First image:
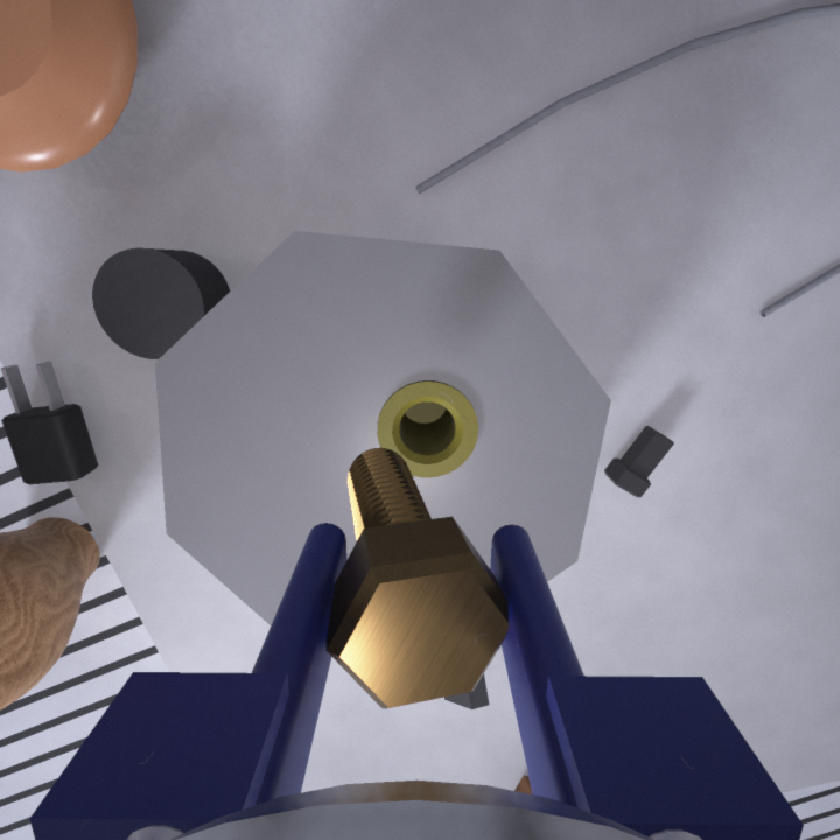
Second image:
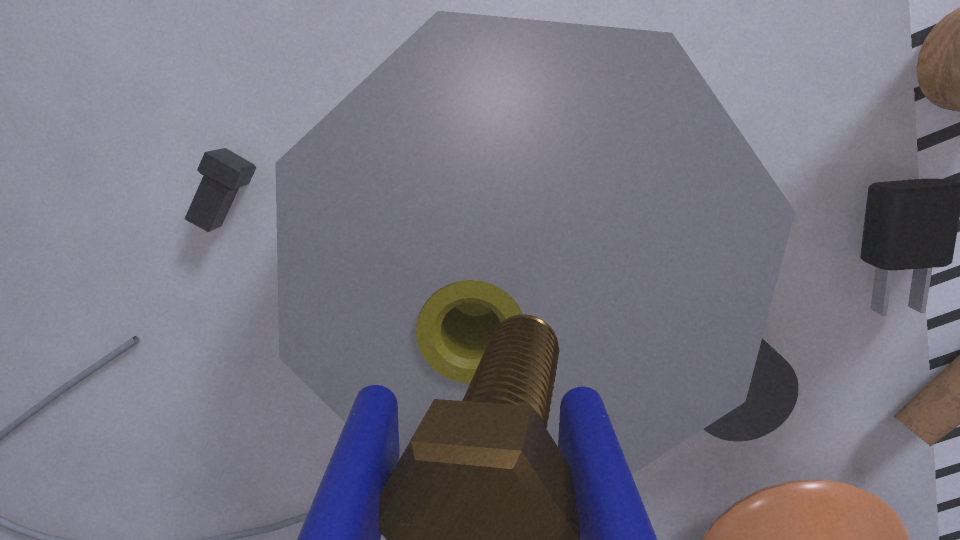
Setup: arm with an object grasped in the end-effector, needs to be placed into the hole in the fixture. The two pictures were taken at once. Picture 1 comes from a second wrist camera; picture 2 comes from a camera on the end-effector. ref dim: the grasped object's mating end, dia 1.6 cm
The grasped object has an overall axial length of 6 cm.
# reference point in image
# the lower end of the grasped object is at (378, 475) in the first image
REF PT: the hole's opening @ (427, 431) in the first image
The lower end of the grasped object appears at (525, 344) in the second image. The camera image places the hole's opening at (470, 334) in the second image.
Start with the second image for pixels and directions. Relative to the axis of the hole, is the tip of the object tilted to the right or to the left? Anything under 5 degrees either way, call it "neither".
right
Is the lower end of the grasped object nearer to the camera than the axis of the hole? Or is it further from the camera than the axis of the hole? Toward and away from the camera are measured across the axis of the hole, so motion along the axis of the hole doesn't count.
nearer
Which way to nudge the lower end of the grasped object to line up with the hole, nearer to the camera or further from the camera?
further
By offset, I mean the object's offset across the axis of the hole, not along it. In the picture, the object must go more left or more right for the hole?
More left
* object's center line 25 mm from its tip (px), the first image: (392, 522)
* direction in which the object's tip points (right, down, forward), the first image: [-0.20, -0.29, 0.94]
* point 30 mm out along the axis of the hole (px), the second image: (464, 391)
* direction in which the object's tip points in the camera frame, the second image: [0.20, -0.29, 0.94]
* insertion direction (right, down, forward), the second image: [0.03, -0.30, 0.95]
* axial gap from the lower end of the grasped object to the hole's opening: 18.3 mm
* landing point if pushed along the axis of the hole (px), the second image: (521, 315)
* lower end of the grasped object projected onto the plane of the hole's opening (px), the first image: (381, 449)
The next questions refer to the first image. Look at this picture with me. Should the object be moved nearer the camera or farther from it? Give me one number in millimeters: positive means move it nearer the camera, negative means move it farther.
+6.0 mm
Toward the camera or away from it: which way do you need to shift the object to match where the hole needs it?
Toward
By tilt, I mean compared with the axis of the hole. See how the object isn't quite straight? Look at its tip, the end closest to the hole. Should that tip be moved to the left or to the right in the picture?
Right
